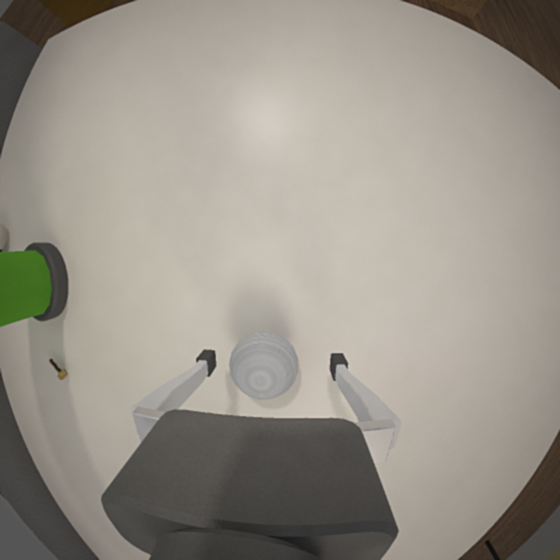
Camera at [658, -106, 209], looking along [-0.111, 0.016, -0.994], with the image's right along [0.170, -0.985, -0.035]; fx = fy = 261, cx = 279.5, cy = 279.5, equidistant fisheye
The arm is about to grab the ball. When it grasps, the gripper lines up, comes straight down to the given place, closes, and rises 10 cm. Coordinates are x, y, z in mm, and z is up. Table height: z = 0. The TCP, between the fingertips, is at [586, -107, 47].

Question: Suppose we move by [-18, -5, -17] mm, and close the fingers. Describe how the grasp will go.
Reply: It's held firmly, and lifts cleanly.

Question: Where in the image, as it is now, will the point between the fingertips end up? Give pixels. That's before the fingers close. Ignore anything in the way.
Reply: [275, 375]

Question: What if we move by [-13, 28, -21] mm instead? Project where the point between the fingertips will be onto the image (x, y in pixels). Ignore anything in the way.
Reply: [234, 359]

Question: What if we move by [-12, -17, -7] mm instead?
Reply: [294, 376]

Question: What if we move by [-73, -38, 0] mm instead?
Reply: [305, 448]

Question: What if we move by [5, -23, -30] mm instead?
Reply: [305, 345]

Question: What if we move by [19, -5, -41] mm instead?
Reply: [285, 320]

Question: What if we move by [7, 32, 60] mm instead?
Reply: [196, 385]
